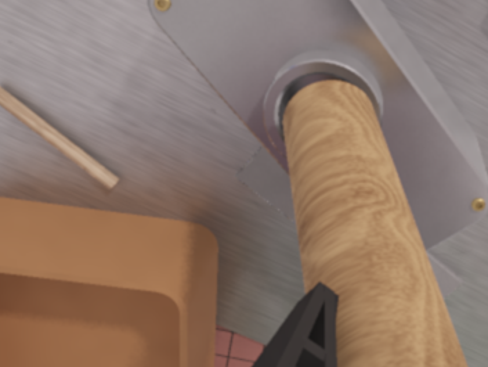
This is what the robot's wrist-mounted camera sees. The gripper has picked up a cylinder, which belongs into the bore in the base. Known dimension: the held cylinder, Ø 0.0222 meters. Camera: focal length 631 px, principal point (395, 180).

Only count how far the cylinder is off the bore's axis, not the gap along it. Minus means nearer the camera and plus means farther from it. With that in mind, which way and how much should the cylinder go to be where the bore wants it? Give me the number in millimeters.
+3 mm

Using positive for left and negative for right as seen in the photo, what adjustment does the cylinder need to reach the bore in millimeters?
+1 mm

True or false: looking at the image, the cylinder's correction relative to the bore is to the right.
False

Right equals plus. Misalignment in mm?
1 mm

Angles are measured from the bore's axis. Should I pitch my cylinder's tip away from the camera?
Yes.

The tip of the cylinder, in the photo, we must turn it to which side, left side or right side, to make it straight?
right

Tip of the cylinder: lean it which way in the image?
Right

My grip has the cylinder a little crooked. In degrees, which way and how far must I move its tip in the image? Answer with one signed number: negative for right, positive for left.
-14.5°
